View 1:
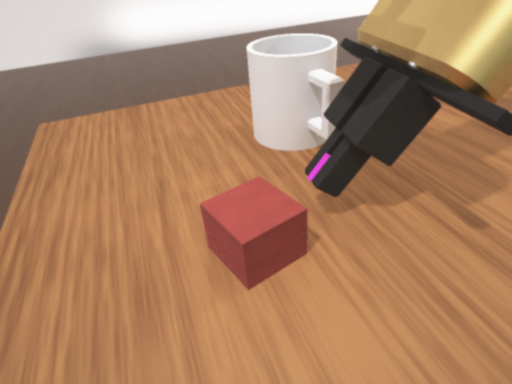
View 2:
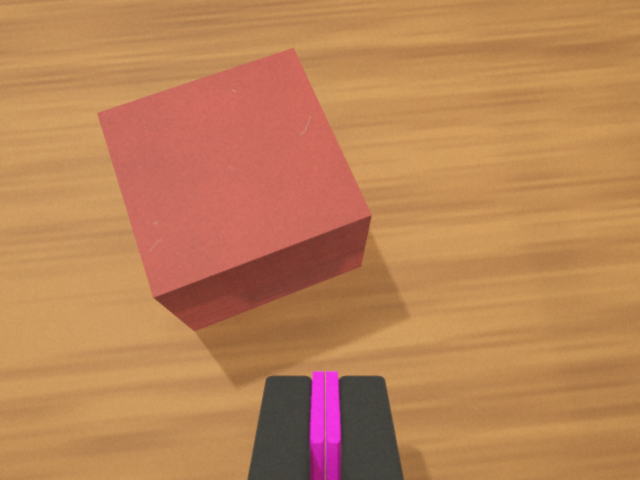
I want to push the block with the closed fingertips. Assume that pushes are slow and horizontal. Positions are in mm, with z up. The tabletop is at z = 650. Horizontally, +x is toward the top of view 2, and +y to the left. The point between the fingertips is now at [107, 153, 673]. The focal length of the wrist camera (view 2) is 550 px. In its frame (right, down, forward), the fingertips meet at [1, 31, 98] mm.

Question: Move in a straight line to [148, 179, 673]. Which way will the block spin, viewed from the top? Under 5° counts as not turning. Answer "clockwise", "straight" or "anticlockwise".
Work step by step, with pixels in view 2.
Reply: The push goes from [325, 413] to [195, 202].
In view 2, it goes mostly up.
The center of mass is at [241, 196]. Projected to the push's height, it's at [236, 182].
The push's line passes left of the center of mass.
Pushing up, left of the center of mass, turns it clockwise.
Answer: clockwise
